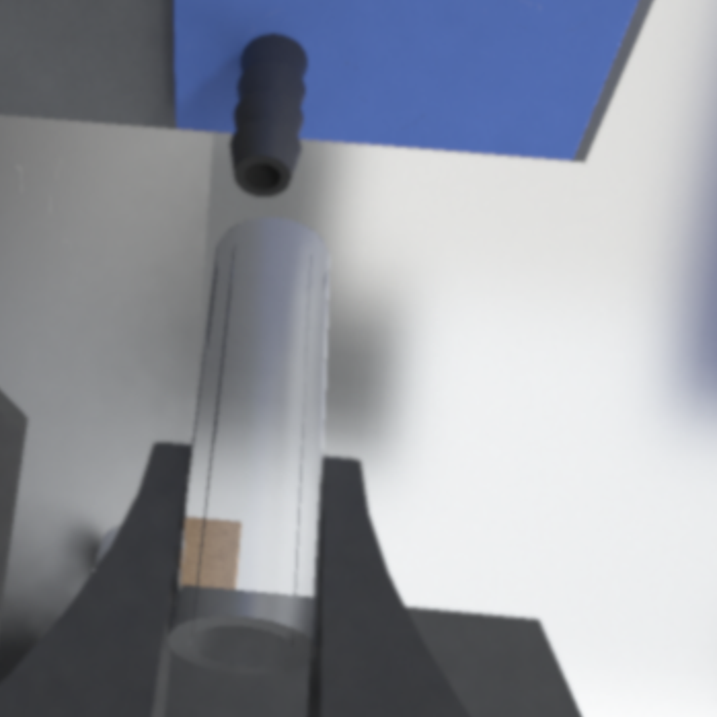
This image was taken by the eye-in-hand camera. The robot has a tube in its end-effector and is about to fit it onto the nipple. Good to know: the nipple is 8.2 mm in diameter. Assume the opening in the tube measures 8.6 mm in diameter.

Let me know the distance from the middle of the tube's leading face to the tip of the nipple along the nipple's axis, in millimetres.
8.9 mm
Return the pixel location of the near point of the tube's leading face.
(276, 215)
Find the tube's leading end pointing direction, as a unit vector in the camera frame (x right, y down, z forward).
[0.08, -0.81, 0.58]
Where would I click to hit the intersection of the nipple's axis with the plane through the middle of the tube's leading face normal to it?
(256, 236)
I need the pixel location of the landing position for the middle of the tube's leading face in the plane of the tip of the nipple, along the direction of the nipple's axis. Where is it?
(277, 197)
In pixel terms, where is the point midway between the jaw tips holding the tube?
(256, 459)
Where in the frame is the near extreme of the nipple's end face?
(264, 155)
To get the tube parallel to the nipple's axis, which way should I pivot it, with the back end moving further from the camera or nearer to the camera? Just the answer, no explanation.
Further
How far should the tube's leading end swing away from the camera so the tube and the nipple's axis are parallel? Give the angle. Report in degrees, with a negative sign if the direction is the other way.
-2.2
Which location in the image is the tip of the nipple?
(262, 176)
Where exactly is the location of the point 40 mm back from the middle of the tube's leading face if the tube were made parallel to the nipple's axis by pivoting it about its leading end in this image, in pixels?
(241, 605)
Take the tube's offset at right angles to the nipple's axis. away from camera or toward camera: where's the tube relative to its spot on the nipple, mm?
away from camera, 3.0 mm
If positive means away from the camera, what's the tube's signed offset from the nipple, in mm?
+3.0 mm
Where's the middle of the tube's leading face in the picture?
(272, 256)
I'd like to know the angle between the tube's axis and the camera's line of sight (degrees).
46.7 degrees
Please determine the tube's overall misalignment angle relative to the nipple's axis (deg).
2.2 degrees
